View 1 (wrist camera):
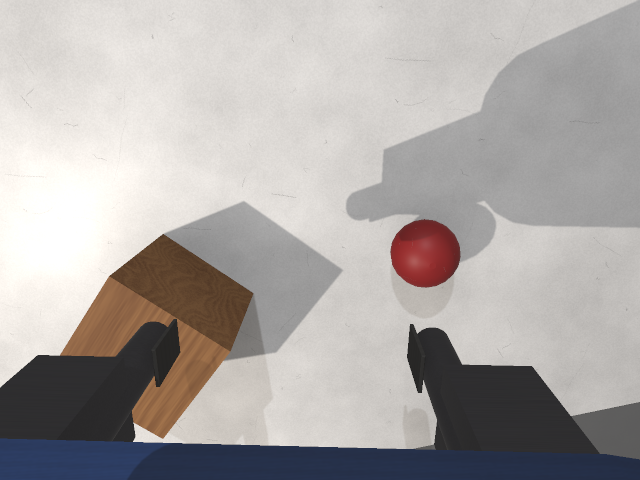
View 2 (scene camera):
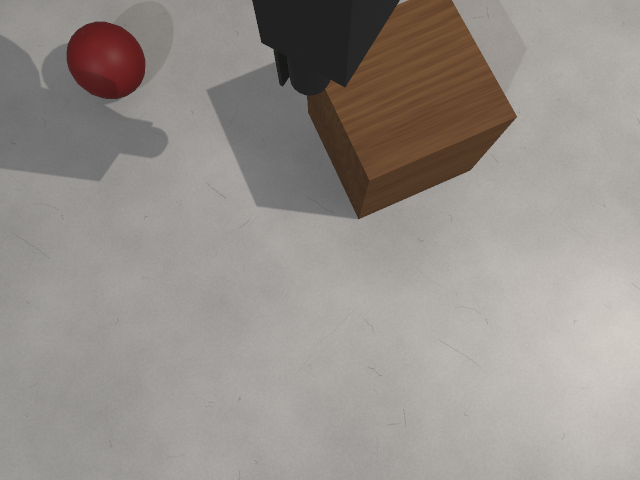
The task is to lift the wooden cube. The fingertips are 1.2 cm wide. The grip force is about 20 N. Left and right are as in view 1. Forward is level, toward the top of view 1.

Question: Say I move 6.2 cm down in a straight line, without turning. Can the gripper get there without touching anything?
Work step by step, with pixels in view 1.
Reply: Path of the gripper's tip: [293, 338] to [304, 266]
Height above the table: 7.8 cm to 1.6 cm
After 4.4 cm, a finger hits the wooden cube at [171, 315].
Answer: No.
